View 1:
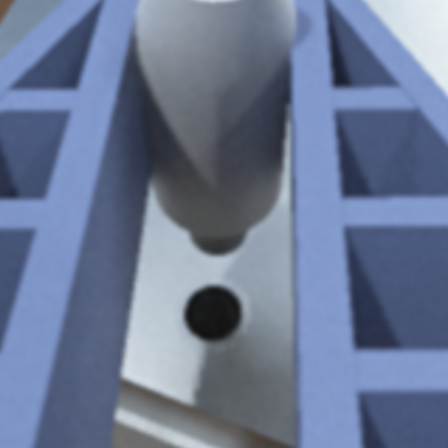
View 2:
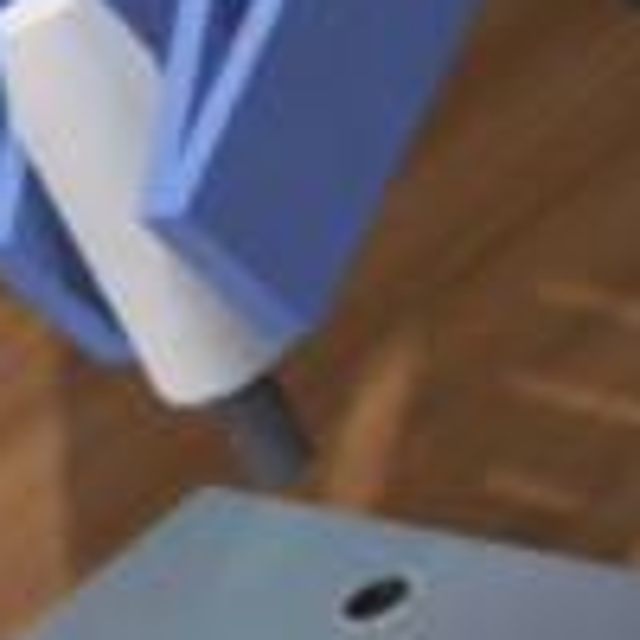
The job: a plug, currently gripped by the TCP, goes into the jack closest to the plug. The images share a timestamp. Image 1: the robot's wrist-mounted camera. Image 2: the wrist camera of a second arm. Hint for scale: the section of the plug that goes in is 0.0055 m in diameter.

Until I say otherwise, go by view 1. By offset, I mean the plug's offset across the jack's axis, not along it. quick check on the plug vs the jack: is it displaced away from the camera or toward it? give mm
away from the camera, 2.2 mm

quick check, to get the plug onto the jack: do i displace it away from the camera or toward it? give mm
toward the camera, 2.2 mm

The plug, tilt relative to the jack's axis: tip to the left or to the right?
Left

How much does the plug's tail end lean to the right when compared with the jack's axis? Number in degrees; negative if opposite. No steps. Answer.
2

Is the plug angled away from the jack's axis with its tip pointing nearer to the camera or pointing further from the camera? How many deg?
1° nearer
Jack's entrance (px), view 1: [213, 313]
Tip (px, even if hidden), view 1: [218, 233]
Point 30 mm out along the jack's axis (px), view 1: [196, 179]
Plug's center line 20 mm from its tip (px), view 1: [217, 123]
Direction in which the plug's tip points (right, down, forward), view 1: [-0.05, 0.61, 0.79]
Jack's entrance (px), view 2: [377, 599]
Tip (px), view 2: [288, 474]
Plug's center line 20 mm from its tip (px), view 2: [174, 261]
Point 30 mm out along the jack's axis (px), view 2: [231, 284]
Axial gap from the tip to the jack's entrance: 0.0141 m
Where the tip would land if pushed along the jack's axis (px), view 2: [355, 617]
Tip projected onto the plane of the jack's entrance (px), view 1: [223, 290]
